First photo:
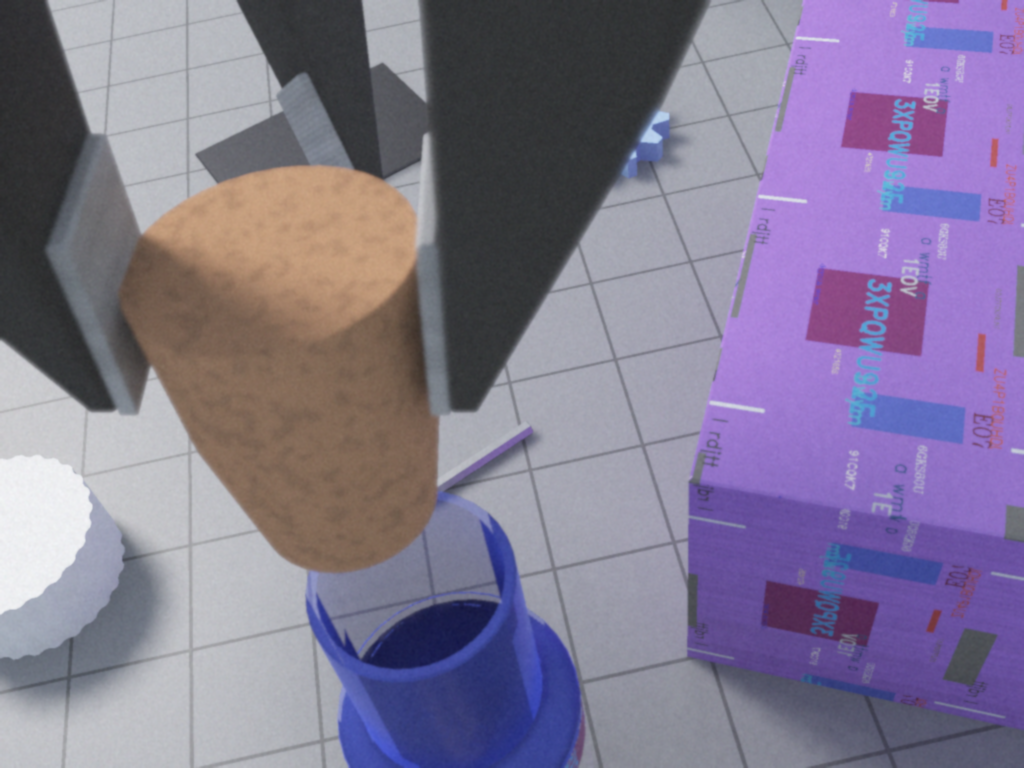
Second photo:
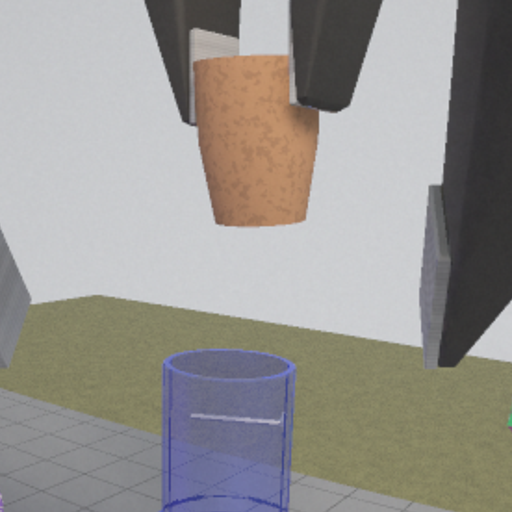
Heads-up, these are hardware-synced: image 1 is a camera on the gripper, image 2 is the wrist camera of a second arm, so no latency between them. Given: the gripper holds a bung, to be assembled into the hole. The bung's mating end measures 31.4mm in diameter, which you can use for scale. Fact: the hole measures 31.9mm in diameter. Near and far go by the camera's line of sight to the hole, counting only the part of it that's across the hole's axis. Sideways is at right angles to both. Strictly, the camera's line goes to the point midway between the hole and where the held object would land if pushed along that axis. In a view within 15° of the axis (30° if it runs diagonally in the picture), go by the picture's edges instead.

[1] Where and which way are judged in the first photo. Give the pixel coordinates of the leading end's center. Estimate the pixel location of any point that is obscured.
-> [349, 500]
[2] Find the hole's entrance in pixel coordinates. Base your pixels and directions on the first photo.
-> [410, 579]
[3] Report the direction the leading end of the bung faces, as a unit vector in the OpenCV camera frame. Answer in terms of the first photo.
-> [0.11, 0.70, 0.70]
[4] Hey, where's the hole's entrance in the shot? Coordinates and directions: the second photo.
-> [229, 363]
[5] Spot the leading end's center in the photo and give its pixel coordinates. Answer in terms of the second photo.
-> [260, 220]
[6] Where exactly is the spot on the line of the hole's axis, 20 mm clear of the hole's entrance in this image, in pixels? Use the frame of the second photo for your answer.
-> [232, 288]
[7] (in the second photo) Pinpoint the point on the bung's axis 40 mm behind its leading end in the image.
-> [257, 70]
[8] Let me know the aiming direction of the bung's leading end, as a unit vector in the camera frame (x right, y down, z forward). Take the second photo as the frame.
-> [0.01, 0.95, 0.30]
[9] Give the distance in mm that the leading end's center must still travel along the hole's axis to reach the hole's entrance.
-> 37.9 mm
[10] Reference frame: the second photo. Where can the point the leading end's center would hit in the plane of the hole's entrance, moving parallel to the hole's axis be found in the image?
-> [252, 359]
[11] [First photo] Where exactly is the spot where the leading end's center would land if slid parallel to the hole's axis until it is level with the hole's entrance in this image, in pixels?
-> [403, 625]
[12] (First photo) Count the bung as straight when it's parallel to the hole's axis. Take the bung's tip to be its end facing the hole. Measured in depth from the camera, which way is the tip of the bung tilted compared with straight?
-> Toward the camera
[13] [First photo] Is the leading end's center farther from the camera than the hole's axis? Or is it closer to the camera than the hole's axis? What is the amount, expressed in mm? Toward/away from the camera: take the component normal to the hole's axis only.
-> Closer, 7.5 mm
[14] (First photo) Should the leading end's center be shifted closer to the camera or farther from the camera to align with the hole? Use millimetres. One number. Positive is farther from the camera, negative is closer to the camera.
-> +7.5
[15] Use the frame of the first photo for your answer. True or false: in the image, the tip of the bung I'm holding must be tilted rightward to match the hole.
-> True
